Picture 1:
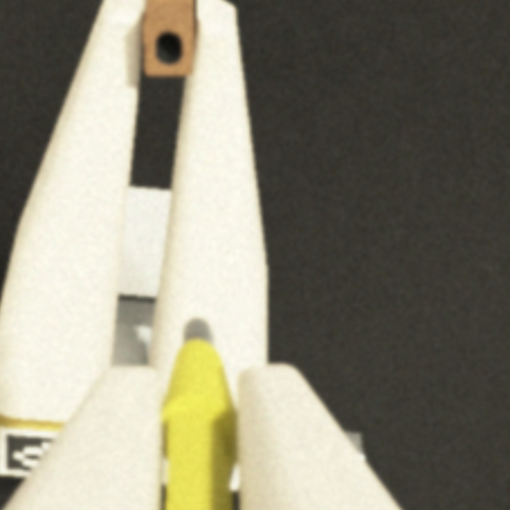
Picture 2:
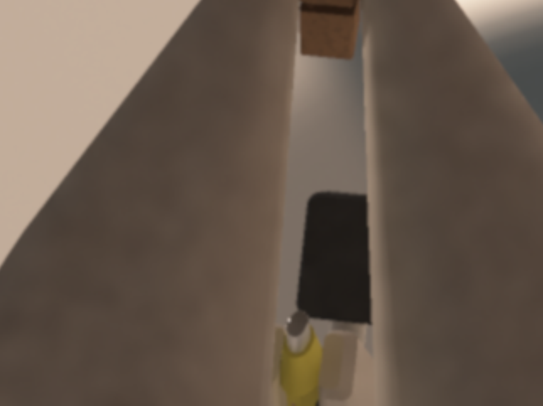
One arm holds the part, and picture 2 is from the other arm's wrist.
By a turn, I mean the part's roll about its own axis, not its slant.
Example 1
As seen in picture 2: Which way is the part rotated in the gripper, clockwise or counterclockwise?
Clockwise

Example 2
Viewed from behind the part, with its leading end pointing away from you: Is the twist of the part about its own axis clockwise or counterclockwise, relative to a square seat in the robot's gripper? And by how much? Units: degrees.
22° counterclockwise
